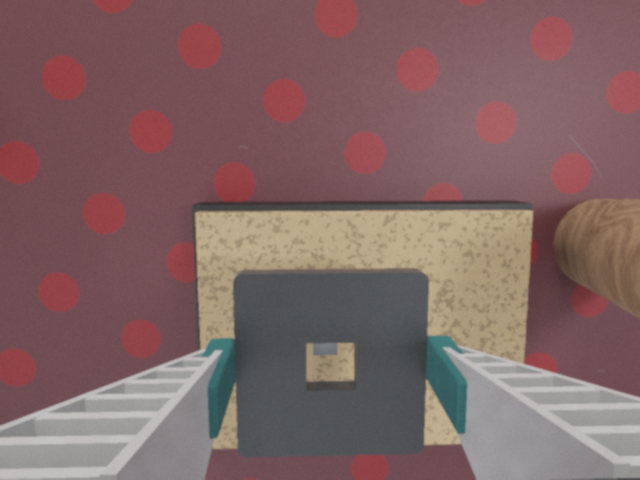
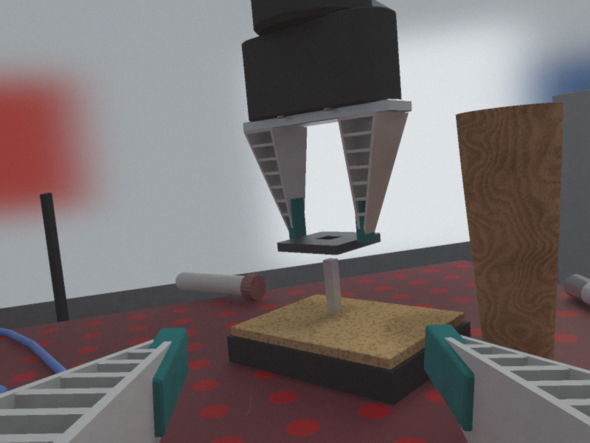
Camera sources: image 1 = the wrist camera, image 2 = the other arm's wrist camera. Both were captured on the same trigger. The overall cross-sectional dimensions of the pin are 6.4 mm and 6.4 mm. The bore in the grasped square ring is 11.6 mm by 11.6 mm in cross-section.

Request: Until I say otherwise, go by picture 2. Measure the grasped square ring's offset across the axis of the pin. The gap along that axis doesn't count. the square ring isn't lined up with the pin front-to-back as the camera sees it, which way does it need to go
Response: back, away from the camera
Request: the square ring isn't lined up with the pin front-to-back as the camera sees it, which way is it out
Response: forward, toward the camera
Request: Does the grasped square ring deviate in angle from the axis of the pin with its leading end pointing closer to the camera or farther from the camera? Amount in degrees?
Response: 0°
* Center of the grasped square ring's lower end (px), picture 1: (330, 358)
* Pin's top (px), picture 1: (325, 343)
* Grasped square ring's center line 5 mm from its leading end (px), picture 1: (331, 366)
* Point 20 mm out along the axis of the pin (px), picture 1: (329, 375)
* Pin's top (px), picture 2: (330, 259)
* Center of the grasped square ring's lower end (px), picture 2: (329, 246)
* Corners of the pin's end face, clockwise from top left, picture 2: (322, 260), (329, 258), (337, 258), (331, 260)
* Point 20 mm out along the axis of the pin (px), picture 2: (327, 225)
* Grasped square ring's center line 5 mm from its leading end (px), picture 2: (328, 238)
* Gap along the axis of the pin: 7.9 mm
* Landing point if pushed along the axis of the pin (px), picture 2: (330, 259)
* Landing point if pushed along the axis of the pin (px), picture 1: (328, 346)
